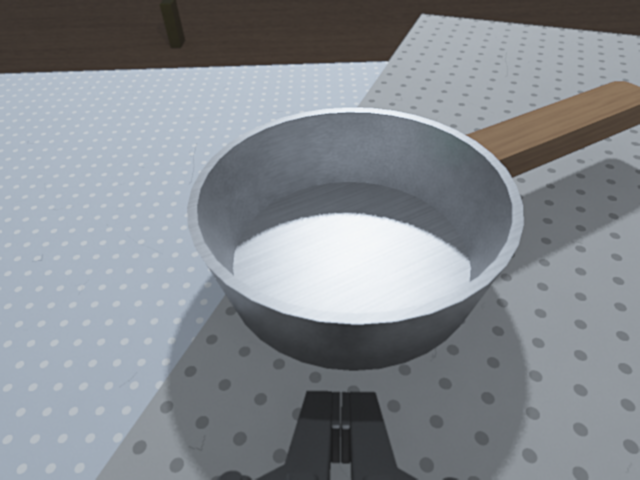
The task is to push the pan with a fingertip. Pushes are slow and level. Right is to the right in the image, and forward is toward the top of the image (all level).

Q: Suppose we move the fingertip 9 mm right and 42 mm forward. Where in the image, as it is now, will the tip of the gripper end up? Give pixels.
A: (361, 300)

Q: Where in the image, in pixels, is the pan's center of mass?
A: (370, 227)

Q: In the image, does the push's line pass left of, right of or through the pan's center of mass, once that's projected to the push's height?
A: Through it

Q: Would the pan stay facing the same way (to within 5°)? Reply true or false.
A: true
